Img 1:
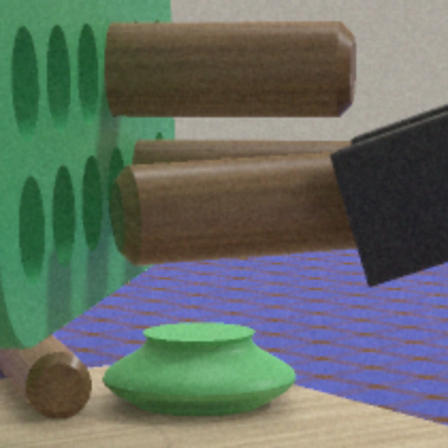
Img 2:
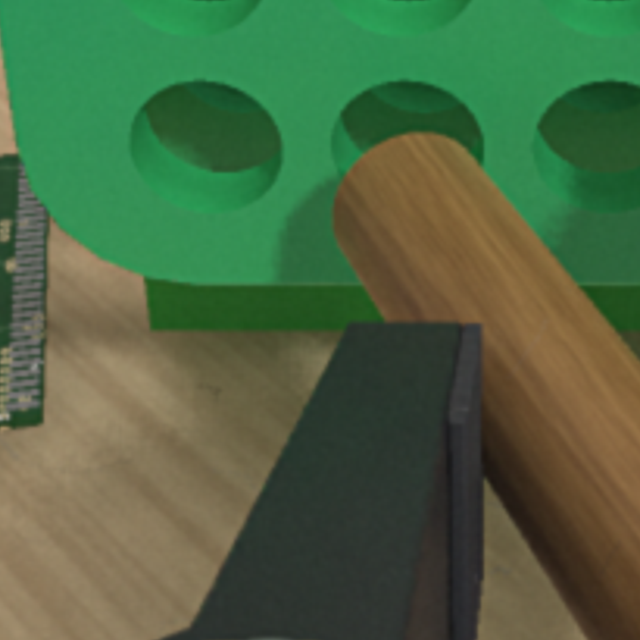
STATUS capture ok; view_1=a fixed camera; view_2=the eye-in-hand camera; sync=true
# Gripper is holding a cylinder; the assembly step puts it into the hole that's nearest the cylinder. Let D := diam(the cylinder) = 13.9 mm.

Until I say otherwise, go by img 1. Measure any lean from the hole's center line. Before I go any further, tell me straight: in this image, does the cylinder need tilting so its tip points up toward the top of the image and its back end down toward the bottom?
Yes
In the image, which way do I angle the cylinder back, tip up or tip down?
Tip up
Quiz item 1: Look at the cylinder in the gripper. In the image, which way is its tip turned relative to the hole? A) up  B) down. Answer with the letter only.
B
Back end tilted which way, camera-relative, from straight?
Away from the camera.
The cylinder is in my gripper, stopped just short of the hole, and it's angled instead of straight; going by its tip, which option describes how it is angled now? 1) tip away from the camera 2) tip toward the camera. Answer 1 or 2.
2
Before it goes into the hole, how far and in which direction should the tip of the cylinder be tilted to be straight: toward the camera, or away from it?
24° away from the camera
